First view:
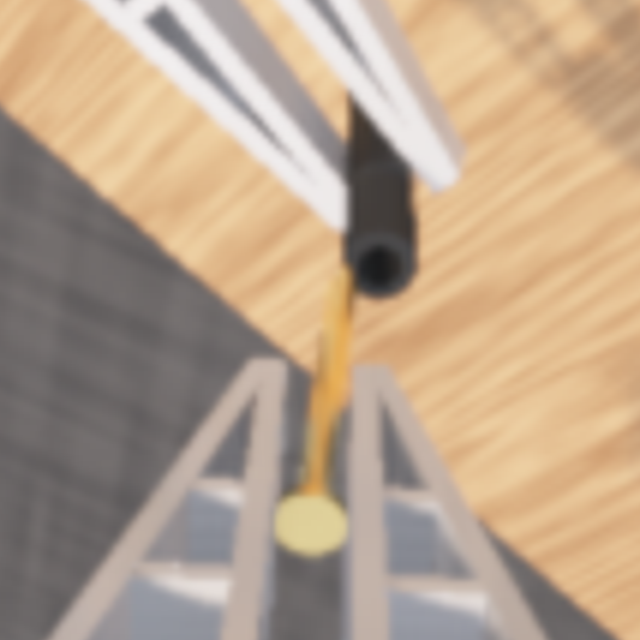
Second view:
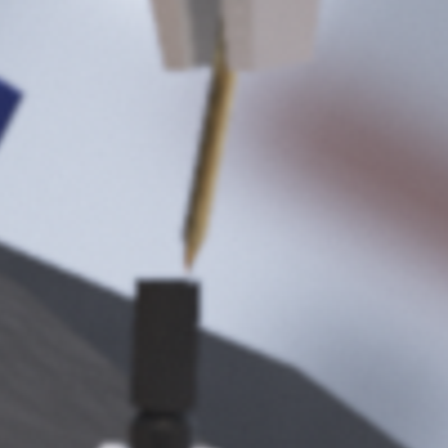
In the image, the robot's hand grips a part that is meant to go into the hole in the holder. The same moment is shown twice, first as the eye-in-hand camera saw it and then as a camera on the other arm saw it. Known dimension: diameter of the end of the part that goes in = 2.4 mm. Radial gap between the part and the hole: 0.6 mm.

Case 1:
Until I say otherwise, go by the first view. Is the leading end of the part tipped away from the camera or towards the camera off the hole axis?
Towards

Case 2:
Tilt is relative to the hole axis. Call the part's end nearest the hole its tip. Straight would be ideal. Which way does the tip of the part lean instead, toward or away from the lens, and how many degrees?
Toward the lens, 8°

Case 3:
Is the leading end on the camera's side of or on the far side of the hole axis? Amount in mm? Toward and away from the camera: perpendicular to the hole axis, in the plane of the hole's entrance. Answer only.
0.6 mm to the camera's side

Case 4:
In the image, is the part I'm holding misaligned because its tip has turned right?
Yes

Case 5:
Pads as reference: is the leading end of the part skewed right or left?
Right
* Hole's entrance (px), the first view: [379, 266]
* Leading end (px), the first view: [346, 263]
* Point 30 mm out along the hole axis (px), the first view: [378, 468]
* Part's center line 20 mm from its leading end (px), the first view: [323, 422]
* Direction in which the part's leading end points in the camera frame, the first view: [0.13, -0.64, 0.76]
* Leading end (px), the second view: [187, 274]
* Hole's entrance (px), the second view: [168, 280]
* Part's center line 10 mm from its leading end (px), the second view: [208, 160]
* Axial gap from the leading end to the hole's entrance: 0.8 mm
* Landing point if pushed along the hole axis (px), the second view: [186, 283]
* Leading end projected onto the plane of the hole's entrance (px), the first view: [346, 258]
